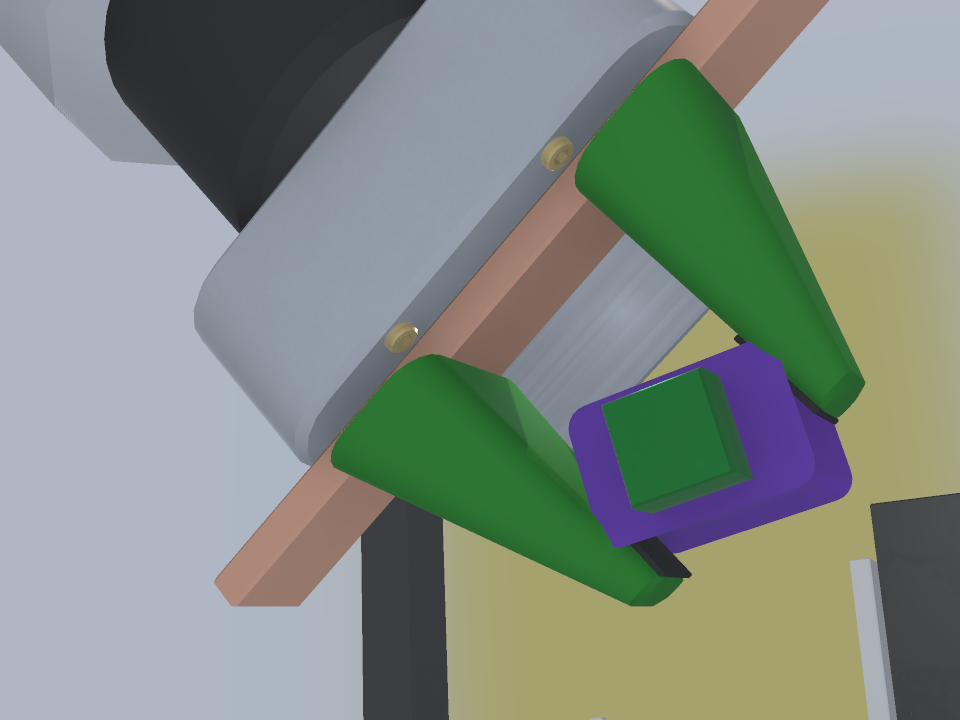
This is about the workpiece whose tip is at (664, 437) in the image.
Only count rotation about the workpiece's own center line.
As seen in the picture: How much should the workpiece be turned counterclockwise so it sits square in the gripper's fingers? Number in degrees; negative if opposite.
+27.4
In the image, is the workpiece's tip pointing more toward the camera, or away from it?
toward
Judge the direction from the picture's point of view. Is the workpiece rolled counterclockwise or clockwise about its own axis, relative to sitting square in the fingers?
clockwise
